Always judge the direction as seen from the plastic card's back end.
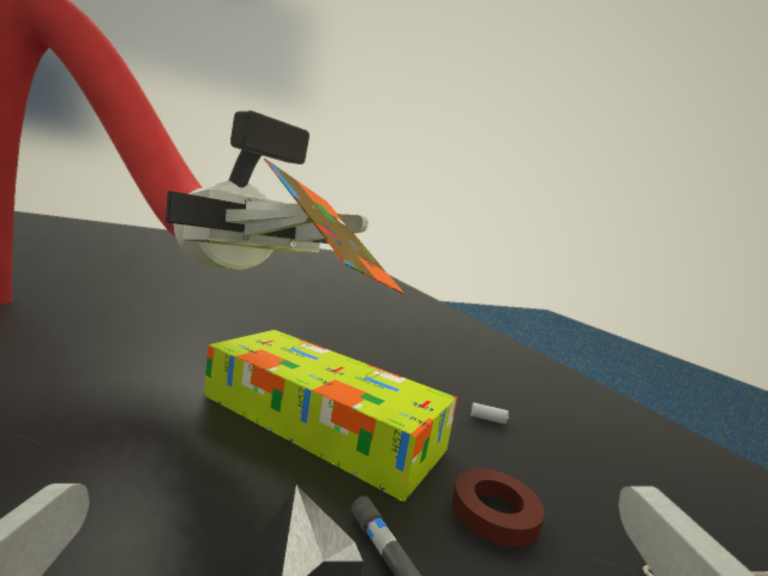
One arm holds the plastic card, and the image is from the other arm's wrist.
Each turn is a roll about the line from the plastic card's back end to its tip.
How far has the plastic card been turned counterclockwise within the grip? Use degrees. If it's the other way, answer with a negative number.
+20
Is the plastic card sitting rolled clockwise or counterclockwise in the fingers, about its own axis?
Counterclockwise
